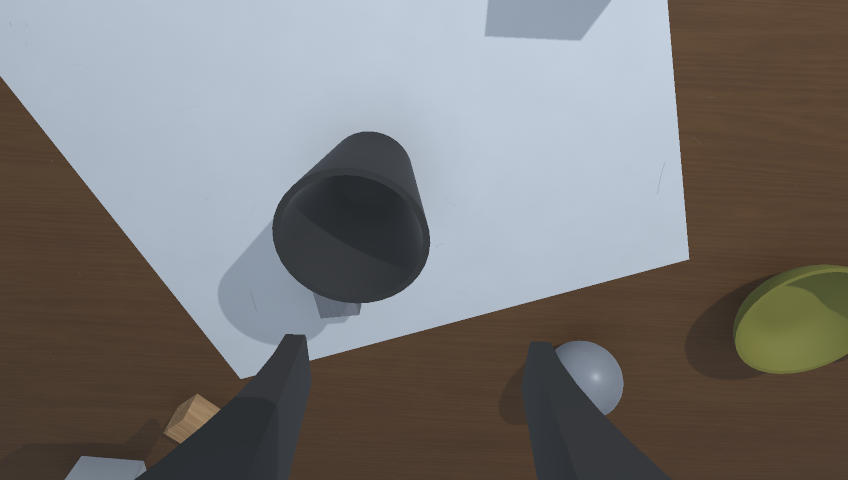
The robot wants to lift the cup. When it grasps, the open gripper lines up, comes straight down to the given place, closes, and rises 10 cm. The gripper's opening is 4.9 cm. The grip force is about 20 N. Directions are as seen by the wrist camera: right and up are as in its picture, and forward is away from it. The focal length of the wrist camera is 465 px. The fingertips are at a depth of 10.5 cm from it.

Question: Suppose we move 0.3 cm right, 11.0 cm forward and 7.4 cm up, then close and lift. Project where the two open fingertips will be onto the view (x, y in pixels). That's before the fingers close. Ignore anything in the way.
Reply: [374, 138] and [479, 141]

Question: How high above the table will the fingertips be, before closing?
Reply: 6.8 cm

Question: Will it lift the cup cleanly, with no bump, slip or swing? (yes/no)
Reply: no

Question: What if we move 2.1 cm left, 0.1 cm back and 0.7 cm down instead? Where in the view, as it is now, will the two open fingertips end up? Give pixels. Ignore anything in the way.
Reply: [212, 388] and [431, 395]

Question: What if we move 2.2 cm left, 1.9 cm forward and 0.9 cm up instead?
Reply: [245, 304] and [429, 310]

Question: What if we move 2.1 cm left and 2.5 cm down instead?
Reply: [215, 469] and [432, 475]
